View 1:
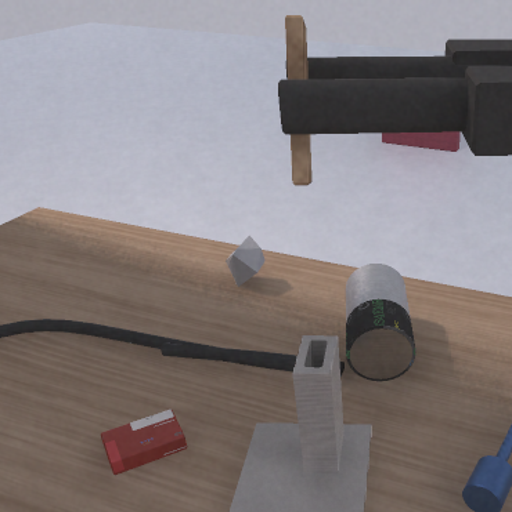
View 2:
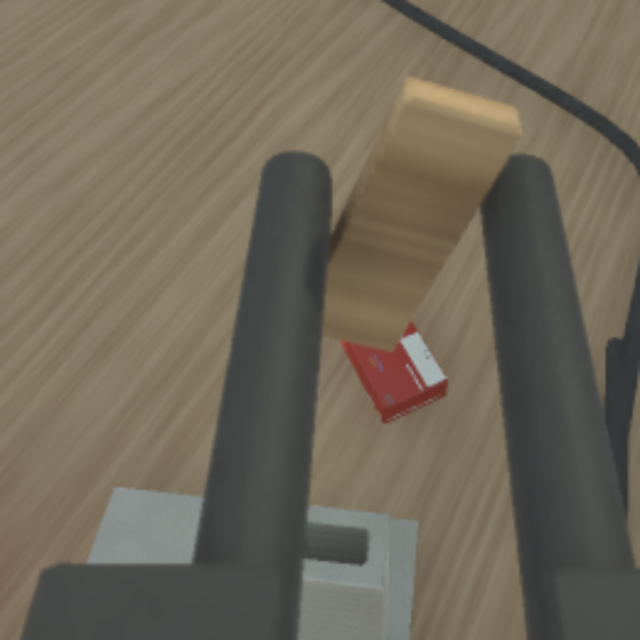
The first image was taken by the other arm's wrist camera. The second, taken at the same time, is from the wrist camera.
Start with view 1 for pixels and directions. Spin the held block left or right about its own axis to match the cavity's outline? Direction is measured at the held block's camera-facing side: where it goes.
Left
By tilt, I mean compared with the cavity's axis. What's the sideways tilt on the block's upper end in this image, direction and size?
Right, 2.7°
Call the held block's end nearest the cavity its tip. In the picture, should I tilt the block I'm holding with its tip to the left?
No
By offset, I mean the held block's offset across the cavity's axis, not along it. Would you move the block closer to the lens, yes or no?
Yes
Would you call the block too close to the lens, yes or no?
No
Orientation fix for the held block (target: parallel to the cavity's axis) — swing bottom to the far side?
Yes
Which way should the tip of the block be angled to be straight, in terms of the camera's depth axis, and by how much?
Away from the camera, 18.9°
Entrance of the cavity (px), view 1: [316, 353]
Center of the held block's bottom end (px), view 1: [302, 184]
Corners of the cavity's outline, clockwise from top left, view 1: [310, 340], [327, 340], [322, 367], [303, 367]
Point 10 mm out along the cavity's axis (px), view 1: [314, 331]
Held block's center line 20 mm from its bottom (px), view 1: [299, 118]
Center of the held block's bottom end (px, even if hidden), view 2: [344, 329]
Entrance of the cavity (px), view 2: [324, 542]
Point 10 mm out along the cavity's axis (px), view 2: [323, 514]
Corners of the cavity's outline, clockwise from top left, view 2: [284, 519], [371, 529], [366, 566], [277, 555]
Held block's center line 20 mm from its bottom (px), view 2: [388, 246]
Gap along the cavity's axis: 63.5 mm
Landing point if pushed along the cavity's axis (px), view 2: [348, 543]
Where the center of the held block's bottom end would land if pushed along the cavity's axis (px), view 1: [316, 346]
